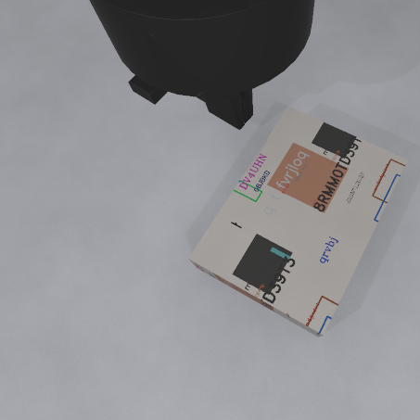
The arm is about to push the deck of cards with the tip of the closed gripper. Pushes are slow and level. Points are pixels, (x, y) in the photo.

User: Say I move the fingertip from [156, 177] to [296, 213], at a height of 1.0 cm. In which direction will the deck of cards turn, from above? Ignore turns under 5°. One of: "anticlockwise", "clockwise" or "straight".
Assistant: straight
